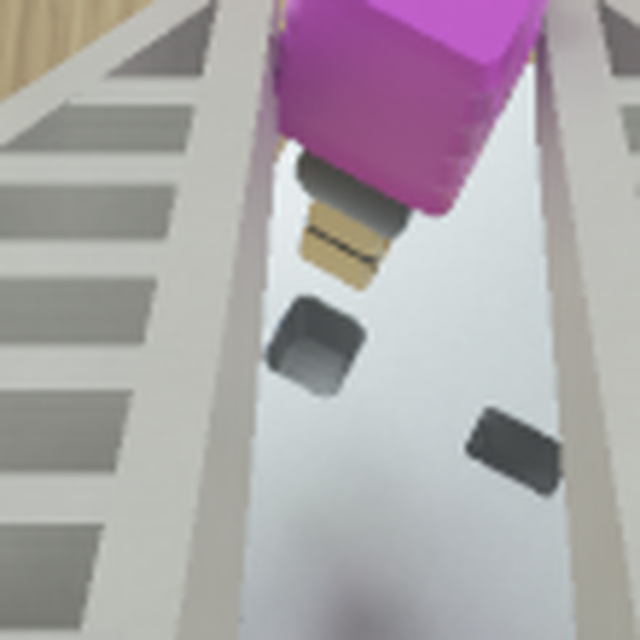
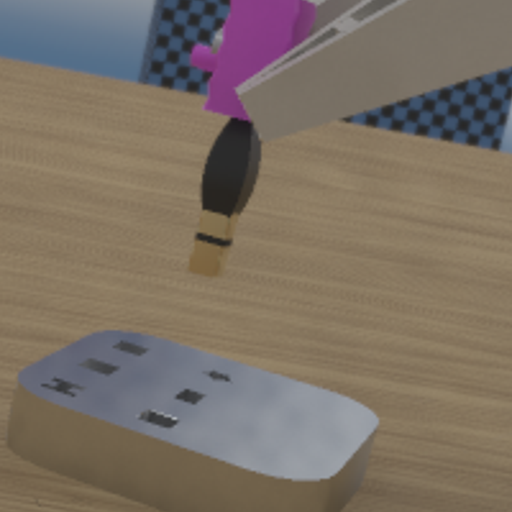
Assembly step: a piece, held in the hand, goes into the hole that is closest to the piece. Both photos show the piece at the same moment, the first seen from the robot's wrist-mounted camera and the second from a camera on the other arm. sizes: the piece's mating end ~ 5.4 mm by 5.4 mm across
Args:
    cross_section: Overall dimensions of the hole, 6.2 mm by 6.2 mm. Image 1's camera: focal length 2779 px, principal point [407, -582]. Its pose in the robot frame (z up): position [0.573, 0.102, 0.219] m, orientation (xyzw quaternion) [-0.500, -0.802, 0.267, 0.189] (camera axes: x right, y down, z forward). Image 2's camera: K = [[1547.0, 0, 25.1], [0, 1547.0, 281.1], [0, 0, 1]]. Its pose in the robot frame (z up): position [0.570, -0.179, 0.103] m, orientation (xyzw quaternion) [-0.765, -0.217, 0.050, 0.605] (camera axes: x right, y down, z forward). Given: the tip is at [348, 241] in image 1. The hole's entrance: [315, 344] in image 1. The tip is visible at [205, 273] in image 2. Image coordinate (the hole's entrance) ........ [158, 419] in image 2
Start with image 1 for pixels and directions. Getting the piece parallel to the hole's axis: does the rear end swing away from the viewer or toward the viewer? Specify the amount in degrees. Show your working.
If it were straight, the piece would be seen about 22° from end-on
It's seen about 20° from end-on
Its rear end leans 22 - 20 = 2° toward the viewer, so its tip points away from the viewer
Answer: away, 2 deg
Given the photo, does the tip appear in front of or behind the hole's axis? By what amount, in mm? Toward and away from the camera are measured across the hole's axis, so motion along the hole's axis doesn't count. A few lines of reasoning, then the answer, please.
Image 1: tip at [348, 241], hole at [315, 344]
Image 2: tip at [205, 273], hole at [158, 419]
Let g be the gap along the axis, d the offset away from image 1's camera, and s the offset to the right in image 1
s ≈ 2.0 mm
In image 1 it looks 6.6 mm out along the axis: 0.34 g + 0.94 d - 0.01 s = 6.6
In image 2 it looks 26.2 mm out along the axis: 0.94 g - 0.06 d + 0.32 s = 26.2
Solving: g = 27.0 mm, d = -2.7 mm
Answer: in front, 2.7 mm
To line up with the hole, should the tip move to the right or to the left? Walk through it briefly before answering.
Tip at [348, 241], hole at [315, 344]
Gap along the axis ≈ 26.9 mm
Pushed straight in, it lands at [341, 380]
Its miss has a component of 27.2 px to the right
Scale that way ≈ 13.38 px/mm
Offset = 27.2 / 13.38 = 2.0 mm
Answer: left
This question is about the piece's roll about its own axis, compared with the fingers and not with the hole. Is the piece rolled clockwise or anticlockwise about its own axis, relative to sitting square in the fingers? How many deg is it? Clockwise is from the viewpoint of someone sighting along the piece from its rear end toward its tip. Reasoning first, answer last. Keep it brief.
Across its tip, its midline runs from [312, 221] to [383, 261]
Square in the fingers, that would run from [307, 239] to [388, 243]
So it's rolled about 27° clockwise
Answer: clockwise, 27 deg
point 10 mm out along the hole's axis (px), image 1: [316, 295]
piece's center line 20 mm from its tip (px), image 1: [382, 130]
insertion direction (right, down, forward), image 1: [-0.04, 0.62, 0.79]
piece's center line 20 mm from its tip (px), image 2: [234, 160]
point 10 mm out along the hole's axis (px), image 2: [170, 365]
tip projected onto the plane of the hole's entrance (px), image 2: [172, 417]
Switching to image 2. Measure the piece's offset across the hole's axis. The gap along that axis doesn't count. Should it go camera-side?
Yes.
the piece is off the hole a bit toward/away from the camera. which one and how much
away, 2.4 mm
